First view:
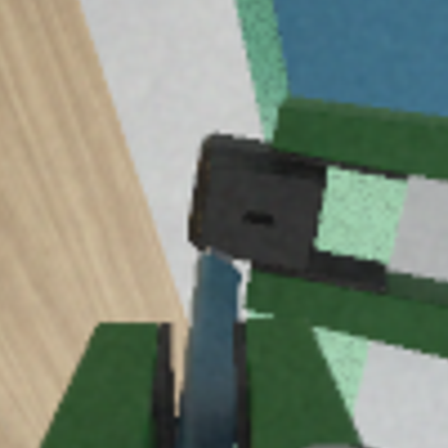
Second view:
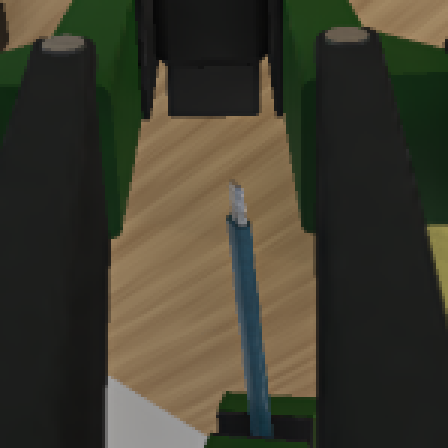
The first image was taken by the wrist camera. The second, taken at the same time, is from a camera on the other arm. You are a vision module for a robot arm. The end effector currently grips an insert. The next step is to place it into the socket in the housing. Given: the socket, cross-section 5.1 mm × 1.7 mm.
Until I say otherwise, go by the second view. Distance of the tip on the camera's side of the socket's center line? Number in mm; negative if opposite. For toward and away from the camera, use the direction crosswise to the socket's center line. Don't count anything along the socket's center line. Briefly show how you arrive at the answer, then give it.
Tip at (234, 183), socket at (214, 100)
Gap along the axis ≈ 16.8 mm
Pushed straight in, it lands at (231, 89)
Its miss has a component of 10.5 px further from the camera
Scale that way ≈ 1.87 px/mm
Offset = 10.5 / 1.87 = 5.6 mm
Final answer: -5.6
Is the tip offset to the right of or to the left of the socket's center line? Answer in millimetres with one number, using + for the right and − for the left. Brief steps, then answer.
Tip at (234, 183), socket at (214, 100)
Gap along the axis ≈ 16.8 mm
Pushed straight in, it lands at (231, 89)
Its miss has a component of 16.4 px to the right
Scale that way ≈ 6.22 px/mm
Offset = 16.4 / 6.22 = 2.6 mm
Final answer: +2.6
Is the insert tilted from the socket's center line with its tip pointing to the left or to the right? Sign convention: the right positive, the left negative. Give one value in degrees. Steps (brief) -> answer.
Tip at (234, 183)
50 mm back along its center line: (259, 413)
If it were straight, that would be at (241, 416)
The difference has a component of 18.2 px to the right
At about 5.34 px/mm, that's 18.2 / 5.34 = 3.4 mm
Its rear end leans asin(3.4 / 50) = 4° that way, so its tip points to the left
Final answer: -4
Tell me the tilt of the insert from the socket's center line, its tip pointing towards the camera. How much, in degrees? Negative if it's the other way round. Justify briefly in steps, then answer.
Tip at (234, 183)
50 mm back along its center line: (259, 413)
If it were straight, that would be at (241, 416)
The difference has a component of 2.3 px further from the camera
At about 3.02 px/mm, that's 2.3 / 3.02 = 0.8 mm
Its rear end leans asin(0.8 / 50) = 1° that way, so its tip points nearer to the camera
Final answer: +1
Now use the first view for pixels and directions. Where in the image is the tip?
(219, 254)
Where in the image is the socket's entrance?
(259, 218)
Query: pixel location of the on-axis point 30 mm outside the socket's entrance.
(266, 265)
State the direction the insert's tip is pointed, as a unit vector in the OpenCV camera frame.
[-0.01, -0.27, 0.96]
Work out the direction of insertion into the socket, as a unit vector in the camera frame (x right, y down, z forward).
[-0.04, -0.21, 0.98]
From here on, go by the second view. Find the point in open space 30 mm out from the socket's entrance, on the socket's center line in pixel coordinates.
(221, 266)
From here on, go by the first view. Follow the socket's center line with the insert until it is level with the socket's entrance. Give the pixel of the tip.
(219, 229)
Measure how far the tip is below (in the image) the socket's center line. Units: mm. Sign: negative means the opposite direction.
+1.6
